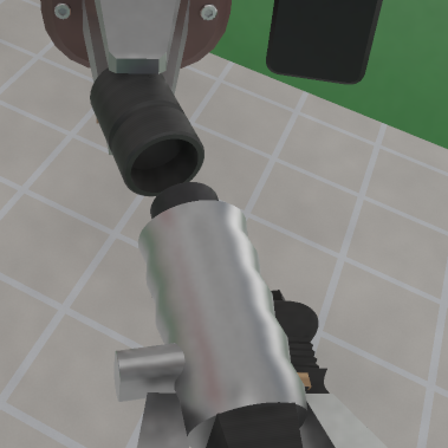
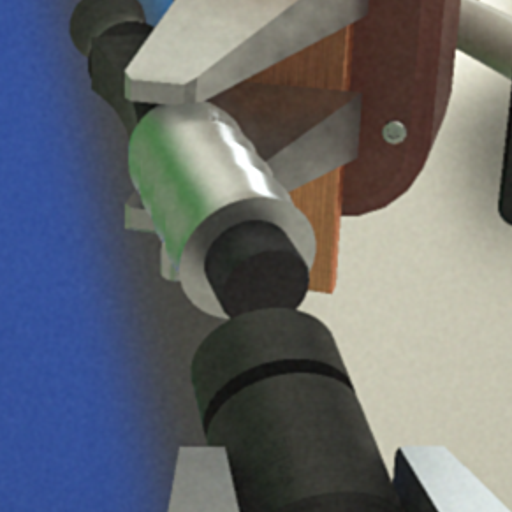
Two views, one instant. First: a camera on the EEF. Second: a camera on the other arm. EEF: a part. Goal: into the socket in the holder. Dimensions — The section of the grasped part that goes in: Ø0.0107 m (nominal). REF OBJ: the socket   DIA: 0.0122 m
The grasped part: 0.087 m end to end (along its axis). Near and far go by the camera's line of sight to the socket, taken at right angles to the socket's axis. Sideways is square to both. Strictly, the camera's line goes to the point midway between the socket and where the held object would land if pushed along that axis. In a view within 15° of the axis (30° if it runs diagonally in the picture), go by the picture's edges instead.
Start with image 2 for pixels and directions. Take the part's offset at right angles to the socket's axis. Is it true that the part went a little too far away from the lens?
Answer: Yes
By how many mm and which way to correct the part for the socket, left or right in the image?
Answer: 2.7 mm left
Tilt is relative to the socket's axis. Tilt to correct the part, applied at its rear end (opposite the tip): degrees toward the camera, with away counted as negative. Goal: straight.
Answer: 5°
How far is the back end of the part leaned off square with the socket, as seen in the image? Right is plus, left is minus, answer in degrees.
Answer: -7°
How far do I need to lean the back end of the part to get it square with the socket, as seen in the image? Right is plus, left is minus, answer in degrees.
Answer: 7°
